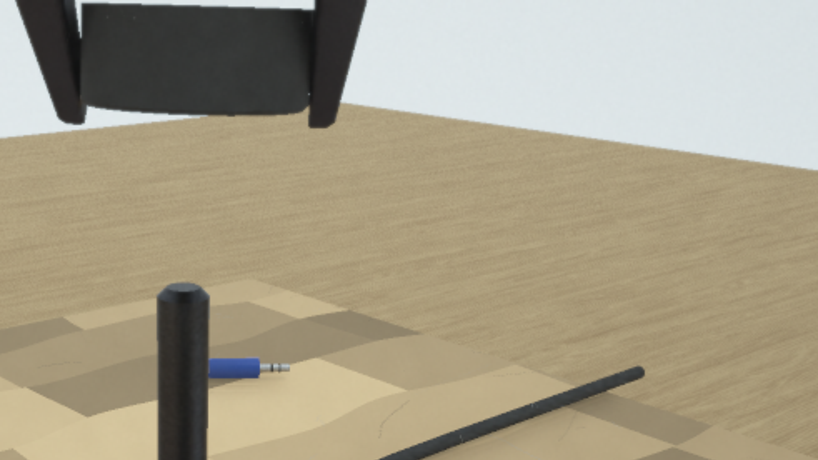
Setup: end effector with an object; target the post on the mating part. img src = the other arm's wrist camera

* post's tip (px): (183, 286)
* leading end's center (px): (194, 107)
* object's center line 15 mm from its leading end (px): (197, 11)
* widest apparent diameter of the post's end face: 34 px
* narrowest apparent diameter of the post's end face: 9 px
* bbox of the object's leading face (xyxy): [81, 98, 307, 116]
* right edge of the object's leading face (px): (307, 110)
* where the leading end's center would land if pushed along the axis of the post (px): (192, 283)
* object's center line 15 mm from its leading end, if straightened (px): (195, 11)
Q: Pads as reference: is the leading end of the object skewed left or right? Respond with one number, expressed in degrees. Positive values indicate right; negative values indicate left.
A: -1
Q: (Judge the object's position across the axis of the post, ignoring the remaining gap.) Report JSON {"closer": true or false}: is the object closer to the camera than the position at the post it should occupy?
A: {"closer": false}
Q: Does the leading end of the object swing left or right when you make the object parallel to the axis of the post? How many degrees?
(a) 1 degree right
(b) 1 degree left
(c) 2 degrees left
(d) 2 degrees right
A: d
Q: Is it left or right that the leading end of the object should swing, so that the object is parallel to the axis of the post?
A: right
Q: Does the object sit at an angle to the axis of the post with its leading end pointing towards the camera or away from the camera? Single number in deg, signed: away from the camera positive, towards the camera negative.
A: -3
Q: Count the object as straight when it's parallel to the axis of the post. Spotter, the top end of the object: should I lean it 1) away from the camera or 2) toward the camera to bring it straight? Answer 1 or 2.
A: 2
